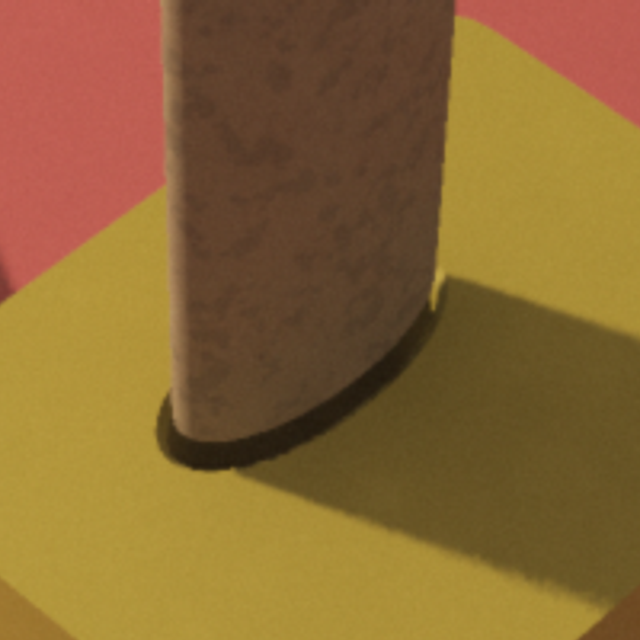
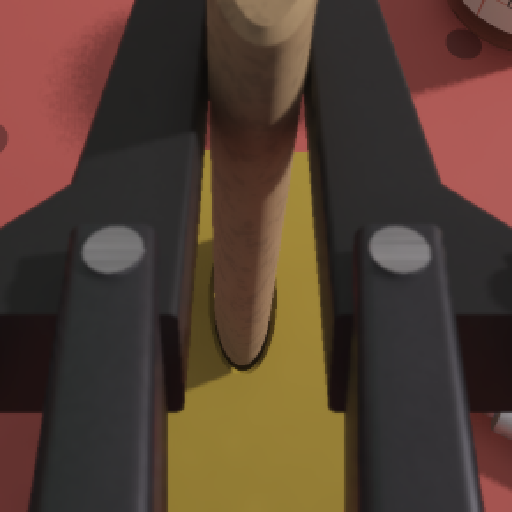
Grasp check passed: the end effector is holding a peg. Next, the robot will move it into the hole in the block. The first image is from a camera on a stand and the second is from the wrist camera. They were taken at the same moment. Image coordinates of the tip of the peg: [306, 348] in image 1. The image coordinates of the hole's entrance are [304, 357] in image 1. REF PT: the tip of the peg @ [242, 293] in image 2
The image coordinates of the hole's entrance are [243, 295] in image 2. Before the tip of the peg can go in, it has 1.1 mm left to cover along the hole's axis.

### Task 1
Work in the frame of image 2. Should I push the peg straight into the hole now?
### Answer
Yes. It's lined up and straight, so slide it straight in.
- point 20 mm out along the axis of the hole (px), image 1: [308, 179]
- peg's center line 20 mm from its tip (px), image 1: [311, 169]
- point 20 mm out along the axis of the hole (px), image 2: [245, 261]
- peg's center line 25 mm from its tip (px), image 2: [245, 250]
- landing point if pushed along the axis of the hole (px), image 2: [242, 295]
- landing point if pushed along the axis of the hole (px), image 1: [306, 357]
